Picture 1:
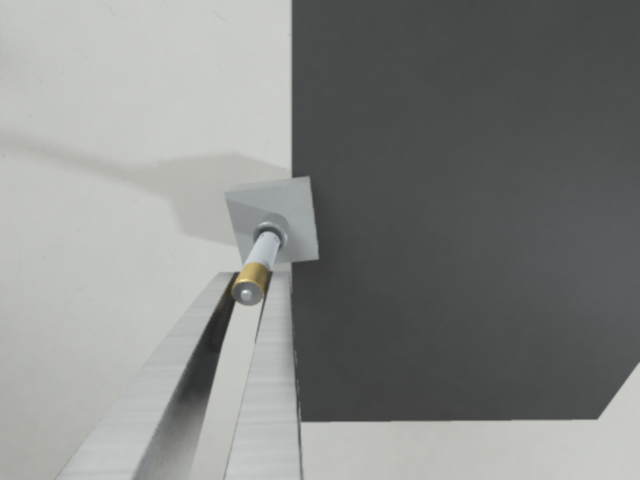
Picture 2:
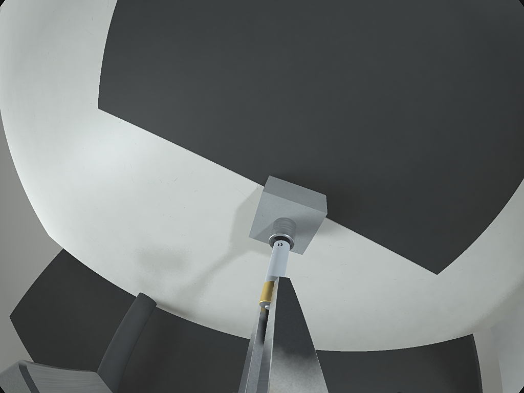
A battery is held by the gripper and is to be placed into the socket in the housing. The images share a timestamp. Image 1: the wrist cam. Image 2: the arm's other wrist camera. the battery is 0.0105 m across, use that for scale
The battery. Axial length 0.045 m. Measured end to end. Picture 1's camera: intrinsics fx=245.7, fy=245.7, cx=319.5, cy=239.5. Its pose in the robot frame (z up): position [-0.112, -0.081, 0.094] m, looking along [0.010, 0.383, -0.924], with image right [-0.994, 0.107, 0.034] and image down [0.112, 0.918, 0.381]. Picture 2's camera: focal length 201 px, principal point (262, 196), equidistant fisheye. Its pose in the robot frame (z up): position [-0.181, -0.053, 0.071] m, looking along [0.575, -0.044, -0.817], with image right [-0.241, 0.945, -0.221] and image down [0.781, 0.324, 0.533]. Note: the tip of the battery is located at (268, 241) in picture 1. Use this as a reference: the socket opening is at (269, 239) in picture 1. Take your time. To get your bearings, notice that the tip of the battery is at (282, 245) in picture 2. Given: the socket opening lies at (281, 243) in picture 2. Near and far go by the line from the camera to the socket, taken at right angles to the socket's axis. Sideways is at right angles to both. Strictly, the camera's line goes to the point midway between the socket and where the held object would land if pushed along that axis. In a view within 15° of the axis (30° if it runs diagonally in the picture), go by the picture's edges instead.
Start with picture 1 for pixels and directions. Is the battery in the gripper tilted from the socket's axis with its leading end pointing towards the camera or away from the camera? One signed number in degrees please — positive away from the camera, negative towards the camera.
0
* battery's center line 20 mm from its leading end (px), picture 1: (261, 260)
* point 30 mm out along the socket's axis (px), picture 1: (257, 268)
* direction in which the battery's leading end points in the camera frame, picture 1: [-0.03, -0.39, 0.92]
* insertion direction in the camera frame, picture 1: [-0.03, -0.38, 0.92]
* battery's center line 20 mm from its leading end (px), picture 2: (276, 270)
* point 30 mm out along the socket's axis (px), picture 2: (272, 281)
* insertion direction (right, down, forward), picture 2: [0.22, -0.53, 0.82]
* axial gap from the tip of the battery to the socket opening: 1.4 mm
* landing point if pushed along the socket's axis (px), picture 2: (282, 244)
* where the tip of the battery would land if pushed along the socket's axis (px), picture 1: (269, 240)
